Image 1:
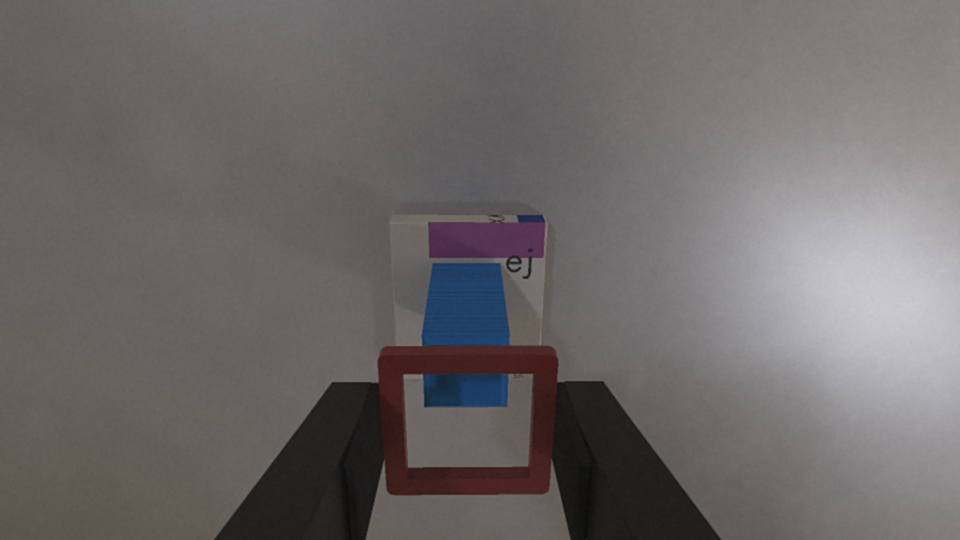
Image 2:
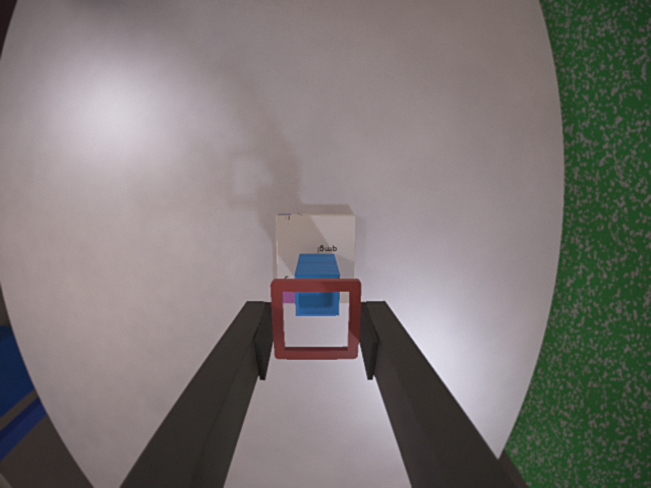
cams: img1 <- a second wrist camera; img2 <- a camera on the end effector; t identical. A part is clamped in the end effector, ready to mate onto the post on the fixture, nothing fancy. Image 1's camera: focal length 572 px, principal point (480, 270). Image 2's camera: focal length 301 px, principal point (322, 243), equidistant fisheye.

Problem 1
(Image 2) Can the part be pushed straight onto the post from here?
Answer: Not yet. Move the part 3 mm toward the viewer. Then guide it straight on.
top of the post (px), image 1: (465, 375)
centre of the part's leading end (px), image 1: (468, 417)
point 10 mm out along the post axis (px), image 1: (465, 398)
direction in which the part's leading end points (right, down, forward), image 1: [-0.02, -0.39, 0.92]
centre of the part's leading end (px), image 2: (316, 319)
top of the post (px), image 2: (317, 297)
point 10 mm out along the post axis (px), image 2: (317, 304)
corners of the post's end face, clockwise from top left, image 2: (298, 279), (336, 279), (335, 314), (299, 314)
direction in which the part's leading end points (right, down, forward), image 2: [-0.02, -0.18, 0.98]
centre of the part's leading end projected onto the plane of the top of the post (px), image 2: (316, 301)
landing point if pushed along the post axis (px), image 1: (468, 367)
